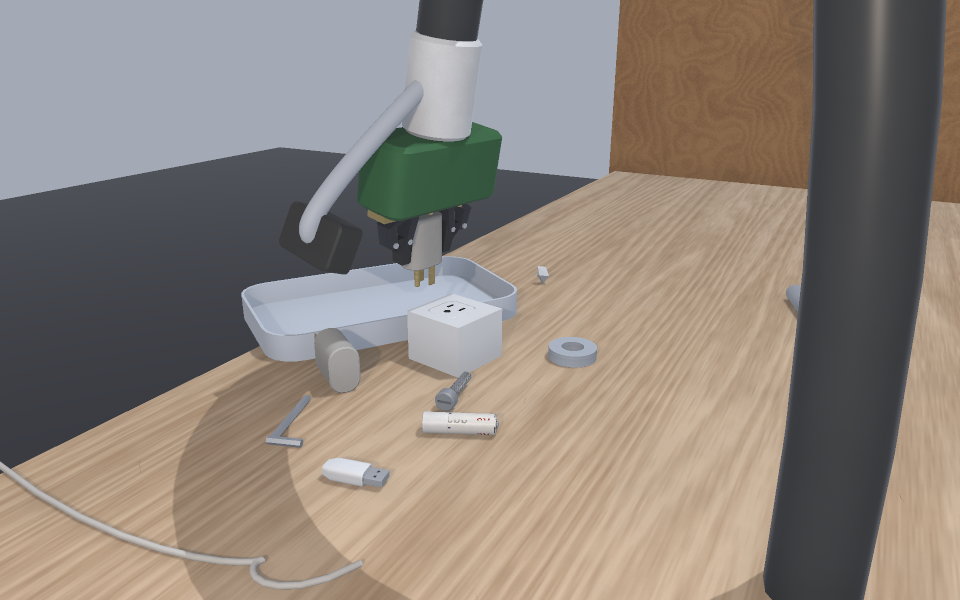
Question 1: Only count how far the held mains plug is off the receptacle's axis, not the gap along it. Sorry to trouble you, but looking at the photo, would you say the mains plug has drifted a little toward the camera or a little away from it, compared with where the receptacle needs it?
away
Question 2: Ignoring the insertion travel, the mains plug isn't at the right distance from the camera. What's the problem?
It's too far from the camera.
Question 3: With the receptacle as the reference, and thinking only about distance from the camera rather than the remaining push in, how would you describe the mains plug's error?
Further from the camera than the target
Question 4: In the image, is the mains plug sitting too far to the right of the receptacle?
No
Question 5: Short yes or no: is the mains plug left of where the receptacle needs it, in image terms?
Yes
